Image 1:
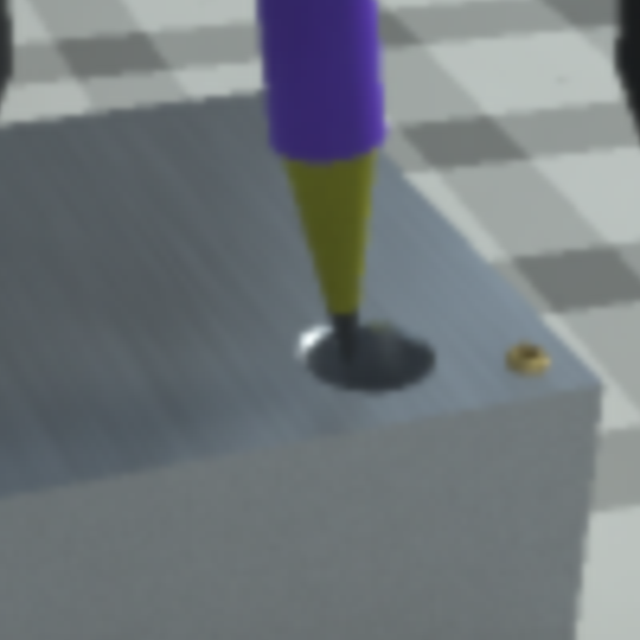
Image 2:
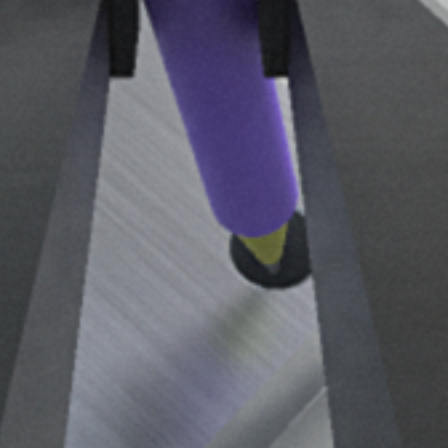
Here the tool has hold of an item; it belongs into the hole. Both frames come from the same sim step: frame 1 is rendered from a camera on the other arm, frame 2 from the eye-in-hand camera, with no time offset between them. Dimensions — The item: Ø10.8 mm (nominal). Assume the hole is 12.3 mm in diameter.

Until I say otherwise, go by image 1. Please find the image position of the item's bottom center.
(347, 359)
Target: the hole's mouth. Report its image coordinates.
(366, 355)
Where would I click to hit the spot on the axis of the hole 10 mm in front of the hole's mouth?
(372, 265)
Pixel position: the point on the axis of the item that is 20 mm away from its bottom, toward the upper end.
(330, 166)
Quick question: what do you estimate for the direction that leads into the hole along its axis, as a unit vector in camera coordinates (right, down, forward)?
[-0.05, 0.91, 0.41]
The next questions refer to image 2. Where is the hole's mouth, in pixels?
(274, 245)
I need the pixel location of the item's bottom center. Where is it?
(274, 270)
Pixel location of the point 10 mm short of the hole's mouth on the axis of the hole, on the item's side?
(277, 214)
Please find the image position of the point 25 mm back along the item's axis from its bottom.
(251, 188)
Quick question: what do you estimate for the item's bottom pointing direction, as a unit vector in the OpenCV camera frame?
[0.14, 0.52, 0.84]
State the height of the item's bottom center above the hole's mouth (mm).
1.7
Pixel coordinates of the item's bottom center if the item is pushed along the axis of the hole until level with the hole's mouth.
(273, 275)
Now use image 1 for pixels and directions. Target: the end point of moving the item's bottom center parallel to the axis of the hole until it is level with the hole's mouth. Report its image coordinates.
(346, 375)
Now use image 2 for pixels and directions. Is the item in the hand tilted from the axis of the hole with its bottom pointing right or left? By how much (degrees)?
8.4 deg right
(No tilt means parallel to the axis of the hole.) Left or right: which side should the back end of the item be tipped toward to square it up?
Right
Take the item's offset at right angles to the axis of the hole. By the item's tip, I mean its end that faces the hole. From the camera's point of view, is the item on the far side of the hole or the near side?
The near side
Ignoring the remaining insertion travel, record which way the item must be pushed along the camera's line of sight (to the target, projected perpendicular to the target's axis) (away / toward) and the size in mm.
Away, 4.3 mm
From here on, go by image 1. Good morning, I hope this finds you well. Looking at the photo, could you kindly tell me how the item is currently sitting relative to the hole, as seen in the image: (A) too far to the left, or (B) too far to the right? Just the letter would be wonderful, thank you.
A
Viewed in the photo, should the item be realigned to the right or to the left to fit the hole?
Right
